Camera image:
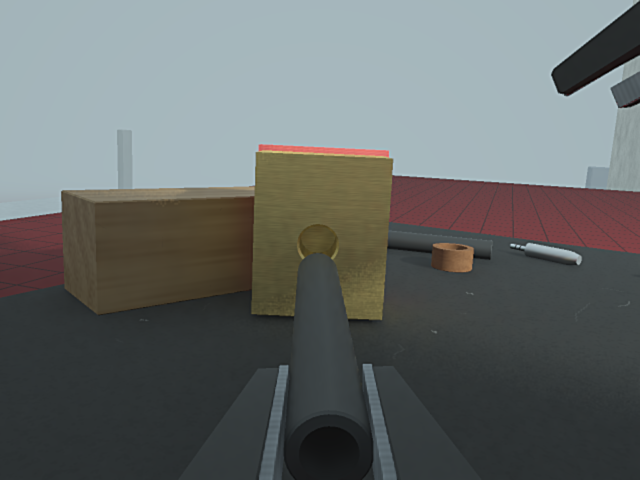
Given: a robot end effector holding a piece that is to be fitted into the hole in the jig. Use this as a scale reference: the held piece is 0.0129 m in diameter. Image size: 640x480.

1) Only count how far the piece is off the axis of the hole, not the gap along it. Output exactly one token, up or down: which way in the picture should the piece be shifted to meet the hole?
up
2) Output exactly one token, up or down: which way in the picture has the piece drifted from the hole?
down
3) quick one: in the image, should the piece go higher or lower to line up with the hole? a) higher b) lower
a
